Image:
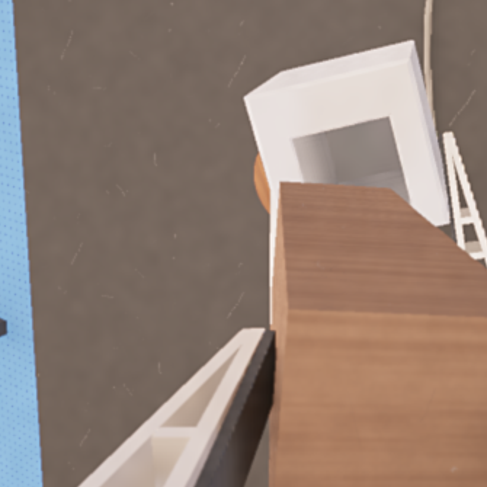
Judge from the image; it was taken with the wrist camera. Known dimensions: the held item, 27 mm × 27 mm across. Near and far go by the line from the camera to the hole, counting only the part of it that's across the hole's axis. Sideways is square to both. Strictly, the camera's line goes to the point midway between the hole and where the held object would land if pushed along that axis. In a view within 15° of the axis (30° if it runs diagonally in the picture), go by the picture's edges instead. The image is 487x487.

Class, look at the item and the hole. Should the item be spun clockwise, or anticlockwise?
anticlockwise

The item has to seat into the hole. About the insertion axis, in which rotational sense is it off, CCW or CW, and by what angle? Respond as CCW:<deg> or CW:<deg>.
CW:19

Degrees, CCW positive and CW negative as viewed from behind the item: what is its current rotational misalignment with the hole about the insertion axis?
-19°

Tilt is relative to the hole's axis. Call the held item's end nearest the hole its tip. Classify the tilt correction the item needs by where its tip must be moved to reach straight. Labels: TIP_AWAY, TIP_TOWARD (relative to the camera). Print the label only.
TIP_TOWARD

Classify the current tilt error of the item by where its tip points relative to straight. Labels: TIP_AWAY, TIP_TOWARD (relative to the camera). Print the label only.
TIP_AWAY

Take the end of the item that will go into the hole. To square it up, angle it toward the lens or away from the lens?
Toward the lens

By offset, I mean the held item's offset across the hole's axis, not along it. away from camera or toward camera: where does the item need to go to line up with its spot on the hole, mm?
toward camera, 8.8 mm

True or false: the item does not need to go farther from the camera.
True

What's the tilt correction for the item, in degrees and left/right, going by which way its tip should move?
7° right

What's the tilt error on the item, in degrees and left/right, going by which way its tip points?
7° left

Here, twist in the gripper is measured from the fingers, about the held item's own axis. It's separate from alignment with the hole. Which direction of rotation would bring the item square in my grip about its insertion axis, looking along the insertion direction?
Counterclockwise

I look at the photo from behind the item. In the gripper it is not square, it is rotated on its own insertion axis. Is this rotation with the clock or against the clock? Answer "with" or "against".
with
